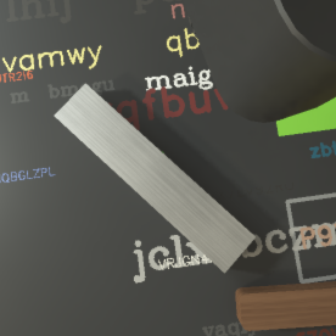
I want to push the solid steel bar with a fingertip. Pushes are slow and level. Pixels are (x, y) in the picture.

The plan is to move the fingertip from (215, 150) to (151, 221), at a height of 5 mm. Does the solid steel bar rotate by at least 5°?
Yes
